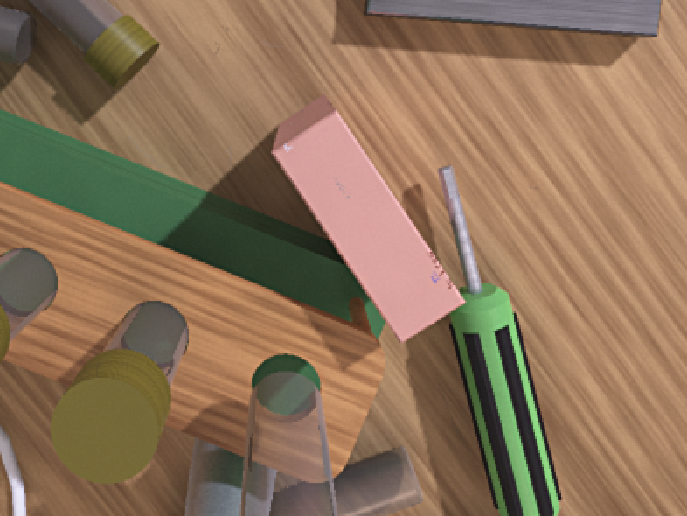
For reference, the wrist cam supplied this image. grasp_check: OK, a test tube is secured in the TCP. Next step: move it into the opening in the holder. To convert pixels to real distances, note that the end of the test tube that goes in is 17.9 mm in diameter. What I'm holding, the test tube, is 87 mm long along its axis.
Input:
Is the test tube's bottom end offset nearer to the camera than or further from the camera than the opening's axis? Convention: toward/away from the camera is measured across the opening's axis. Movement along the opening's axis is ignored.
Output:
Nearer

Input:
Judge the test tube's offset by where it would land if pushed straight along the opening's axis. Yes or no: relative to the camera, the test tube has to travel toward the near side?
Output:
No

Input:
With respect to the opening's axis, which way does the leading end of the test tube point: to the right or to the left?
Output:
Left
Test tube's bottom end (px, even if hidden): [285, 405]
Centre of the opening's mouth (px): [285, 388]
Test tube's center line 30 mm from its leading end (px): [287, 480]
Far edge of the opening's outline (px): [284, 422]
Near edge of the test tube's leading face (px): [287, 373]
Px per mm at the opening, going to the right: 3.8
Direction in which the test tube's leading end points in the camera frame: [0.01, -0.06, 1.00]
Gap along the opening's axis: 16.0 mm
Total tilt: 1.7°
